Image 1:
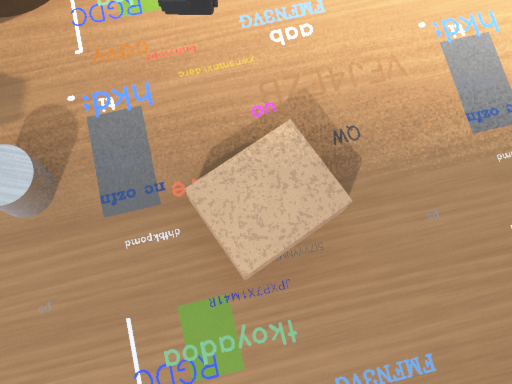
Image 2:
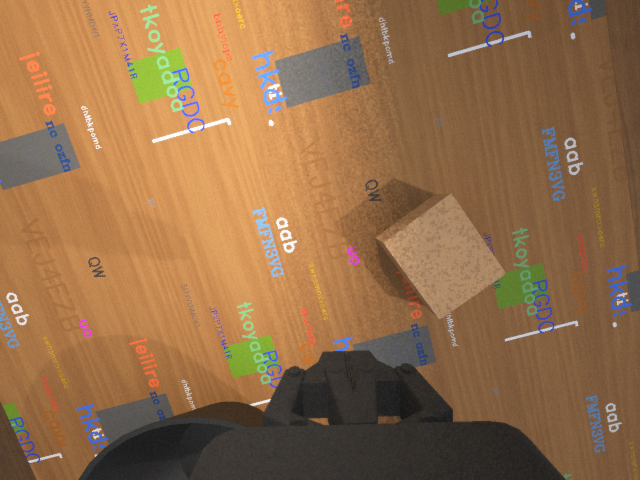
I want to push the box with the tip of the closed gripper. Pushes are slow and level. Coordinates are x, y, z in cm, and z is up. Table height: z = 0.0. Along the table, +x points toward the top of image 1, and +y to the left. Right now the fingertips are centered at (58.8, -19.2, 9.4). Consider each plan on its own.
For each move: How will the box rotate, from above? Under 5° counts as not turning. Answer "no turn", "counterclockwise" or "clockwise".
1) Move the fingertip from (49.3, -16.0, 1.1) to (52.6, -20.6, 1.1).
clockwise
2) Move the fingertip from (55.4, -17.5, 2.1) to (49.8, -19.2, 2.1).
counterclockwise
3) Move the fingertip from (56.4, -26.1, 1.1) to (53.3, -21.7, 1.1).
counterclockwise
